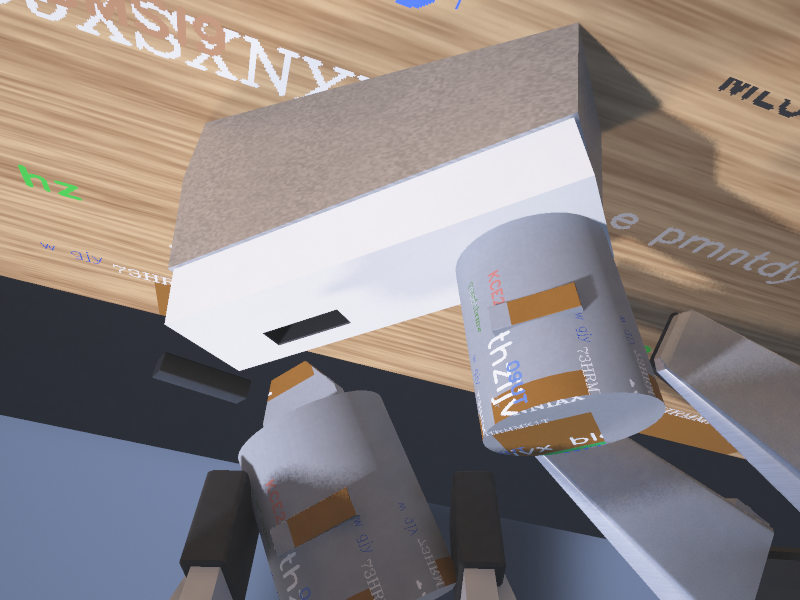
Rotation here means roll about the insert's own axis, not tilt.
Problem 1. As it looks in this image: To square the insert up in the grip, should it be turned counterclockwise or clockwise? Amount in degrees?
clockwise, 21°
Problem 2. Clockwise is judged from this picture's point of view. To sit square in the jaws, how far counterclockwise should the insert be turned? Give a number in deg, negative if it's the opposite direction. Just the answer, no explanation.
-21
